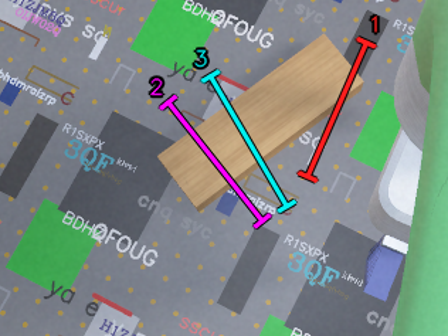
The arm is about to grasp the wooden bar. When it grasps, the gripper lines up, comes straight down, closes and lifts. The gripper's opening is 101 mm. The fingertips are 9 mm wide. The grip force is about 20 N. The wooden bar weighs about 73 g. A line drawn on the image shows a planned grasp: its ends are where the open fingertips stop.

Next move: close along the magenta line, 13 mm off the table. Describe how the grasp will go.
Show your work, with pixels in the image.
Open fingertips: (168, 102) and (262, 220)
Way in: clear.
The fingers overlap it by 9 mm from their tips.
Width at the pads: 41 mm
Once gripped, the pads press on it head-on.
Weight: about 73 g
Center of mass: (261, 122), 41 mm horizontally from the middle of where it's gripped
The pads can hold that.
Answer: It's held firmly, and lifts cleanly.
